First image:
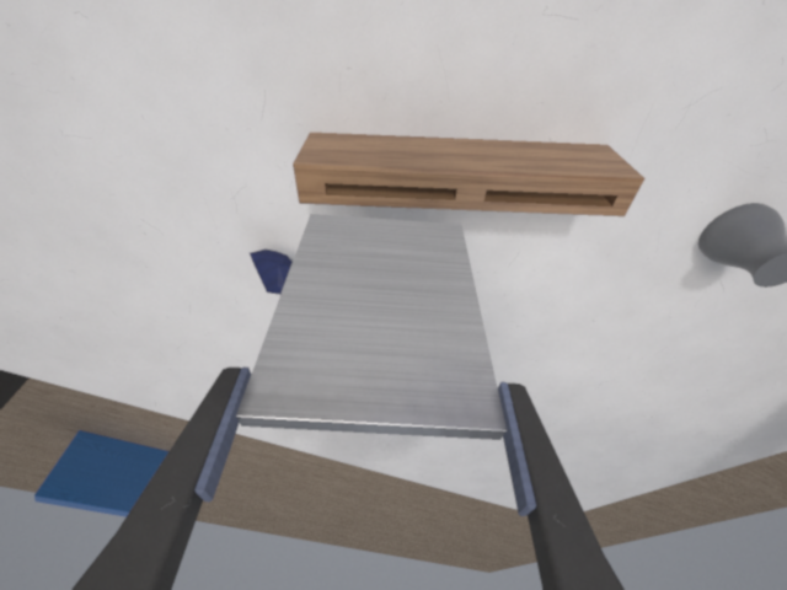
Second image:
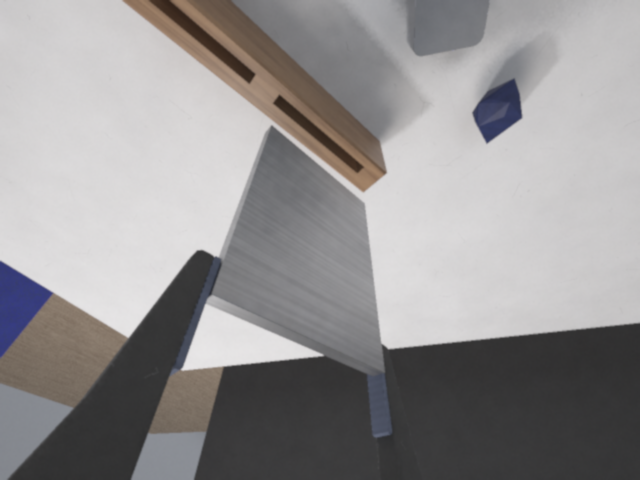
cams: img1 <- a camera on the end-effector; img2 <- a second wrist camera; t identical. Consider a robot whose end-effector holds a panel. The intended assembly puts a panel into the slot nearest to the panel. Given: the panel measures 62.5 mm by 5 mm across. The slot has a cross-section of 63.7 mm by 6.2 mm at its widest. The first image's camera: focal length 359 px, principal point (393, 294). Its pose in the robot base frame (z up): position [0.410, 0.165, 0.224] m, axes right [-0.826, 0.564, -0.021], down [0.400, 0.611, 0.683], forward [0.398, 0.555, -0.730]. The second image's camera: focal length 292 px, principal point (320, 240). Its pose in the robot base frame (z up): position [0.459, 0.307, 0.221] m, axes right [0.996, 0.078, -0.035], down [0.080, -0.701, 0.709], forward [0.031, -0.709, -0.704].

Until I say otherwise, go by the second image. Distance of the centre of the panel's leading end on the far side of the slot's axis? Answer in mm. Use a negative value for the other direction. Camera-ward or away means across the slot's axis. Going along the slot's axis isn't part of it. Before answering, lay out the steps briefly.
The second image: leading end at (319, 170), slot at (322, 137)
The first image: leading end at (386, 224), slot at (390, 191)
Let g be the gap along the axis, d the offset away from the second image's camera, and s the offset to the right in the second image
s ≈ -0.1 mm
In the second image it looks 15.7 mm out along the axis: 0.44 g + 0.9 d = 15.7
In the first image it looks 13.0 mm out along the axis: 0.46 g - 0.69 d + 0.56 s = 13.0
Solving: g = 31.5 mm, d = 2.1 mm
=> +2.1
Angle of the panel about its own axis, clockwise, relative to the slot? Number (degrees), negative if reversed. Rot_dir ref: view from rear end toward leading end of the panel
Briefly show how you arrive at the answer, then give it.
Across its leading end, its midline runs from (268, 128) to (361, 205)
Matched to the slot, that would run from (266, 130) to (363, 204)
So it's rolled about 2° clockwise
=> +2
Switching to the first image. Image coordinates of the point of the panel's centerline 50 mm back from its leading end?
(380, 309)
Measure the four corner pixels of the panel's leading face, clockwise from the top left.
(310, 213), (461, 224), (459, 234), (311, 223)
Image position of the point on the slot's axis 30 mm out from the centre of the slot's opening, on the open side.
(389, 225)
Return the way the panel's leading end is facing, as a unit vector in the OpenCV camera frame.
[0.02, -0.68, 0.73]
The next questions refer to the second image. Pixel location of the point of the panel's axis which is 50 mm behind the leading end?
(314, 242)
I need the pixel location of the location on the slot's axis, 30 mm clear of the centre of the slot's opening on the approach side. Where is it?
(320, 165)
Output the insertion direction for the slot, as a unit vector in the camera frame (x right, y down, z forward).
[0.04, -0.71, 0.70]
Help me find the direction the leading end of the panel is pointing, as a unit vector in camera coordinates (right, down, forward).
[0.04, -0.71, 0.70]
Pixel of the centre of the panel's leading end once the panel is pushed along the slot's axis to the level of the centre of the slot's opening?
(321, 140)
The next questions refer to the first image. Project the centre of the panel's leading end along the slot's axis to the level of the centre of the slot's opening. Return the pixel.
(388, 188)
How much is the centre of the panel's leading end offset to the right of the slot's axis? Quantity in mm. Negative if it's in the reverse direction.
-1.2
